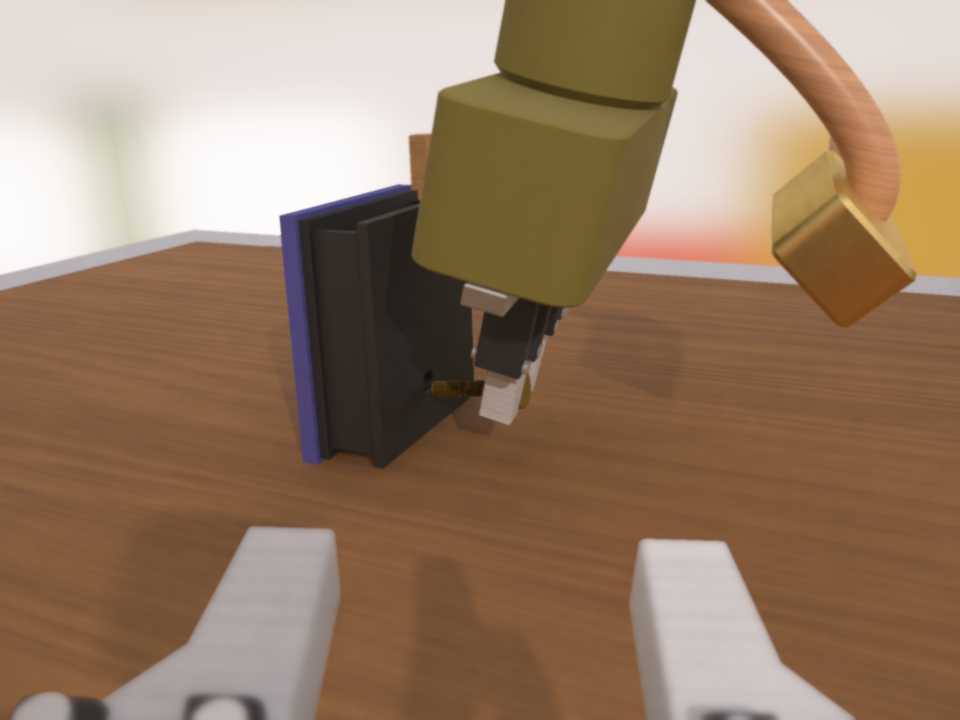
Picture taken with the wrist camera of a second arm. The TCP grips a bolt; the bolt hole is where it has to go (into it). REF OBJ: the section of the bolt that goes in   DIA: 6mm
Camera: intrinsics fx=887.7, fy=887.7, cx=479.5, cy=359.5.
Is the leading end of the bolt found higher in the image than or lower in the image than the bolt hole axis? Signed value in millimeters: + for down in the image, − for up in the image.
2.3

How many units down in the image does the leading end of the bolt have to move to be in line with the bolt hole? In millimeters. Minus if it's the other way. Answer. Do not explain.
-2.3

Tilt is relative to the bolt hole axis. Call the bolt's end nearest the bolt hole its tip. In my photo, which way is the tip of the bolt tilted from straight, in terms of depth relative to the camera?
Away from the camera

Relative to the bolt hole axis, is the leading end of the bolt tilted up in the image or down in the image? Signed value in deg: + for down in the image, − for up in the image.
7

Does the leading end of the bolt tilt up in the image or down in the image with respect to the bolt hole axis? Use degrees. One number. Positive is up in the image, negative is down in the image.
-7

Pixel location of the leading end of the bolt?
(434, 389)

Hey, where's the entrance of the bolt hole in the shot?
(428, 381)

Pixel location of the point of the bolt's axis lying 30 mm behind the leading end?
(511, 388)

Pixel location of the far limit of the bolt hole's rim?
(432, 382)

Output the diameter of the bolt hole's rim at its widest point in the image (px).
20 px

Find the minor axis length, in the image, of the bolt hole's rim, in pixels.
9 px

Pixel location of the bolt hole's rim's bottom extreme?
(427, 391)

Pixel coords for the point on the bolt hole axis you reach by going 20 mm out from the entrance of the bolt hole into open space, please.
(479, 387)

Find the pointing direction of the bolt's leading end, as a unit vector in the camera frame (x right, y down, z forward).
[-0.91, 0.02, 0.42]

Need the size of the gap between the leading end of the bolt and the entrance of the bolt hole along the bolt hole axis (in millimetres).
2.5 mm

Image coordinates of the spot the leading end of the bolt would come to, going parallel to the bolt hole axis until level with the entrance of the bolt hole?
(428, 388)

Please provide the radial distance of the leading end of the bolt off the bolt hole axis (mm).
2.6 mm
